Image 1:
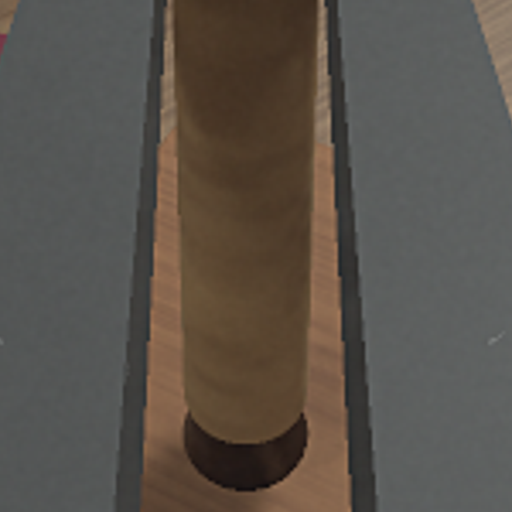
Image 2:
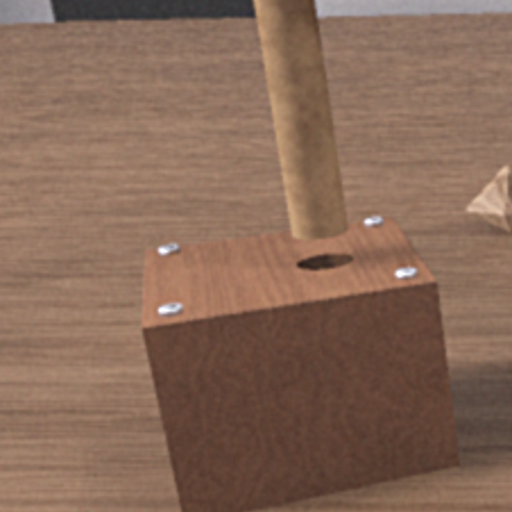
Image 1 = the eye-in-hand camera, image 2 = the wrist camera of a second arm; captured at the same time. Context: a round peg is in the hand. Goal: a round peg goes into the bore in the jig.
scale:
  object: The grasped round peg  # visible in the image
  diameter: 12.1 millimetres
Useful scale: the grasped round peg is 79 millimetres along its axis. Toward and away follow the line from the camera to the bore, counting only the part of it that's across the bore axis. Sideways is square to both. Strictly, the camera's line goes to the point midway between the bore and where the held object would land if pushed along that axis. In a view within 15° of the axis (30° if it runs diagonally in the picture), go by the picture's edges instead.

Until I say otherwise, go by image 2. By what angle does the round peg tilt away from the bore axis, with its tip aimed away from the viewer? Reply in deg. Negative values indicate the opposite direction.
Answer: 0

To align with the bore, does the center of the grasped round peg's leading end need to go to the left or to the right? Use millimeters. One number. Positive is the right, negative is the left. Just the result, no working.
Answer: 0.0
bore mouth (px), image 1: (245, 432)
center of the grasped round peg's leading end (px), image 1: (245, 386)
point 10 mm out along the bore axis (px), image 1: (245, 367)
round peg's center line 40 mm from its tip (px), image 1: (245, 86)
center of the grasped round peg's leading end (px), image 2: (320, 231)
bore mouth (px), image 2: (325, 261)
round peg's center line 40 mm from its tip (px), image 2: (292, 51)
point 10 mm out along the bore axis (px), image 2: (318, 219)
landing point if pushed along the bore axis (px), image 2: (325, 261)
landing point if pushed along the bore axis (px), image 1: (245, 432)
